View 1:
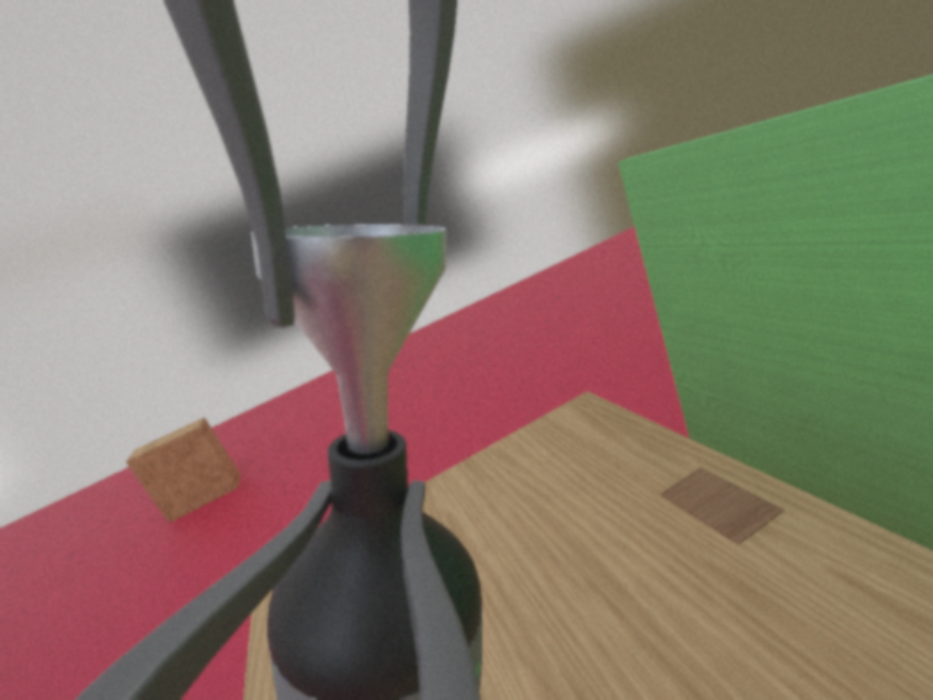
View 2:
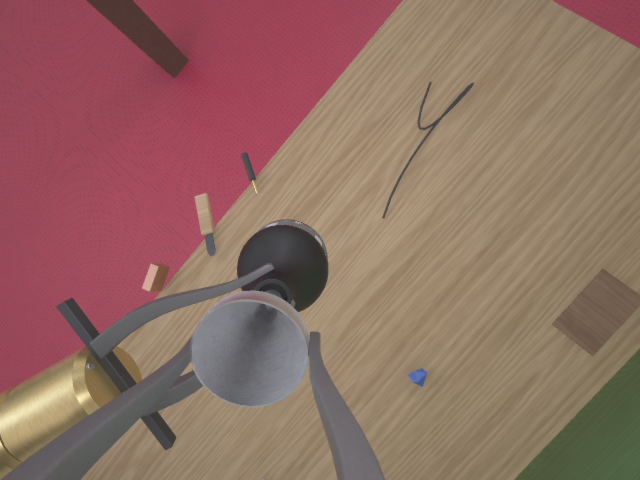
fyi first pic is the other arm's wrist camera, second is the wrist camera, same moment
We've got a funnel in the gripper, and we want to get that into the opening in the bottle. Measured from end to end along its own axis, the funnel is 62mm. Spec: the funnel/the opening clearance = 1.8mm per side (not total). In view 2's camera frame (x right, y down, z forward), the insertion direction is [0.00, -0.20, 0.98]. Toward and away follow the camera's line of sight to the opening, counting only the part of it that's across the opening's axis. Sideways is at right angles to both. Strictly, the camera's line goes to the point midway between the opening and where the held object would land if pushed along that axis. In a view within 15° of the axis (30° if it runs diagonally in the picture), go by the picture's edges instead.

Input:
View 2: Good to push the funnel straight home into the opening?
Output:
Yes. It's lined up and straight, so guide it straight in.
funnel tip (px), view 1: (368, 443)
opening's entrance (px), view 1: (367, 444)
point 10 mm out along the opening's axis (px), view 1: (365, 414)
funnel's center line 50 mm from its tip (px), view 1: (355, 276)
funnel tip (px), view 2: (271, 298)
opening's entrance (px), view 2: (272, 297)
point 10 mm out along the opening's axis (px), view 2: (269, 304)
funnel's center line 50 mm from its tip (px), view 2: (255, 340)
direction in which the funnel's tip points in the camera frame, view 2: [0.01, -0.20, 0.98]
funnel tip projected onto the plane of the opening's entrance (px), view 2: (272, 298)
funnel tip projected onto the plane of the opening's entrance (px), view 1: (368, 445)
